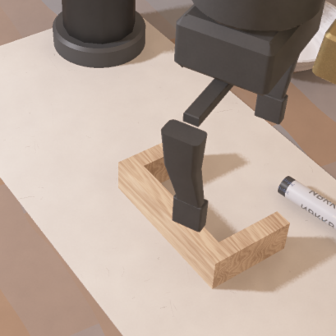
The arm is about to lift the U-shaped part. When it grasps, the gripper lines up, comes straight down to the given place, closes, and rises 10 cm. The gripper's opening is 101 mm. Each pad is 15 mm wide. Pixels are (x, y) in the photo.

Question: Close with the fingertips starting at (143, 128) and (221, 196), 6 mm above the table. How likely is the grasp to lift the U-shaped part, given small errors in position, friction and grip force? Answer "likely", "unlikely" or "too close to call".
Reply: likely
